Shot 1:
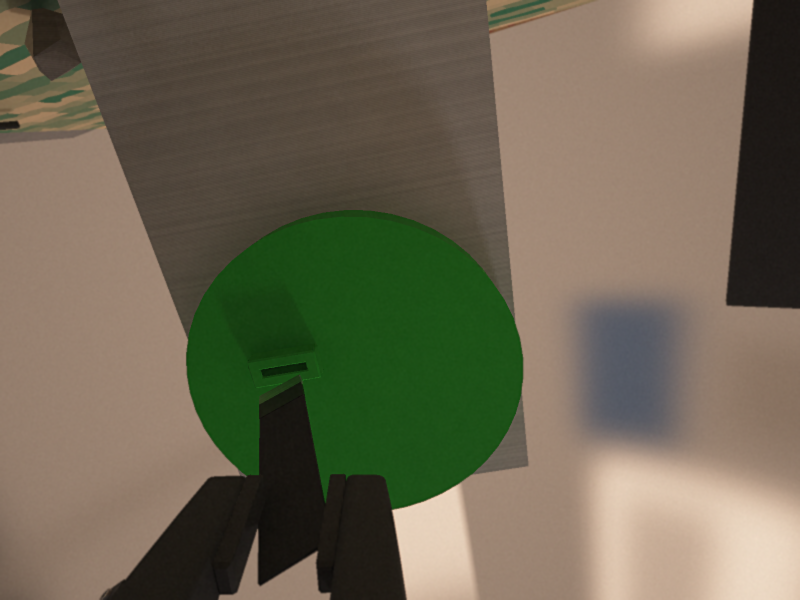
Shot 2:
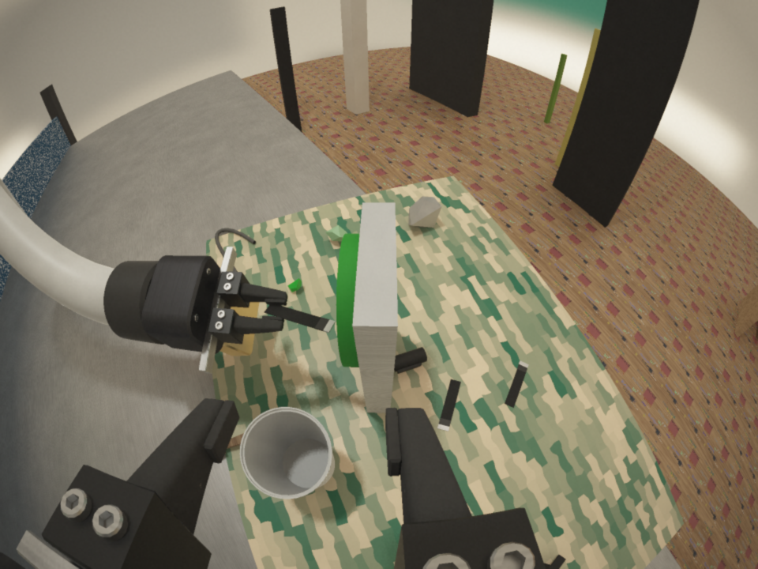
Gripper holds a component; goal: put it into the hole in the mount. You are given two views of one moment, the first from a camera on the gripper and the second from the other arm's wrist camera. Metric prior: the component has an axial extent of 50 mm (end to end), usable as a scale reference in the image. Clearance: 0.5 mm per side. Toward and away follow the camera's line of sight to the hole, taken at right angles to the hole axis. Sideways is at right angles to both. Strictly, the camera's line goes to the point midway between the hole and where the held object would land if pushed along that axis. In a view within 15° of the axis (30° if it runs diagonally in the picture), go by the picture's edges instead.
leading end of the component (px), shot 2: (332, 327)
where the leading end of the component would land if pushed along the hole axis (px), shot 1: (285, 376)
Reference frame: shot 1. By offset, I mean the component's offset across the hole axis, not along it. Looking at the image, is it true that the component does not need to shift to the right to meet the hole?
Yes
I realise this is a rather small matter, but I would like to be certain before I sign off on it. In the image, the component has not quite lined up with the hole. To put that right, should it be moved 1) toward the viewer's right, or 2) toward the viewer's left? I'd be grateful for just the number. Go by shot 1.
2
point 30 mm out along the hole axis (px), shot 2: (294, 327)
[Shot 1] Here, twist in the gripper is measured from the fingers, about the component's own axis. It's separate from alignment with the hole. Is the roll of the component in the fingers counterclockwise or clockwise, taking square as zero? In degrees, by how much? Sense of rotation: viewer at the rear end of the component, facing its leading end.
25° counterclockwise
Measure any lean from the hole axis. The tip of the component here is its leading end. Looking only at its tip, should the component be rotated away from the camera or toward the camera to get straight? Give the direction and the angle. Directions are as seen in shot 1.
Toward the camera, 11°
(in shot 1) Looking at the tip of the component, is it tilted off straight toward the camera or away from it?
Away
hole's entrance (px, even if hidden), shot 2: (339, 328)
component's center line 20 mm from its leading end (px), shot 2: (304, 318)
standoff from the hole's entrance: 4.6 mm
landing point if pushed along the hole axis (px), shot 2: (339, 327)
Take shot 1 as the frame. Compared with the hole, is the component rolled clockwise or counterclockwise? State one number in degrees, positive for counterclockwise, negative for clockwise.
+14
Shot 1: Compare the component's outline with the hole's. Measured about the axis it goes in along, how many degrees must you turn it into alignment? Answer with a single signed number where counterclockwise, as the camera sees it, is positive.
-14 degrees
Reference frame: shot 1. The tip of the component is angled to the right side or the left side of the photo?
It is angled to the left side.
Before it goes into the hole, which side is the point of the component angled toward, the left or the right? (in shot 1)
It's angled toward the left.
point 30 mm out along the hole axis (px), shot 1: (243, 454)
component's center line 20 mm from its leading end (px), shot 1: (284, 434)
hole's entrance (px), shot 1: (283, 370)
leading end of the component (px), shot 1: (280, 386)
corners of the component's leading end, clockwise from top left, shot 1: (259, 396), (299, 374), (301, 377), (261, 399)
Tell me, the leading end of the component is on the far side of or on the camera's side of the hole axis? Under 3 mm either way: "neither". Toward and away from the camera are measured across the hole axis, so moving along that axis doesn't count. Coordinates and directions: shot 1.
neither
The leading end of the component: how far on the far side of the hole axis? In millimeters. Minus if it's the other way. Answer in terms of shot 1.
+1.6
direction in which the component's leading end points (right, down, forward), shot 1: [-0.29, -0.27, 0.92]
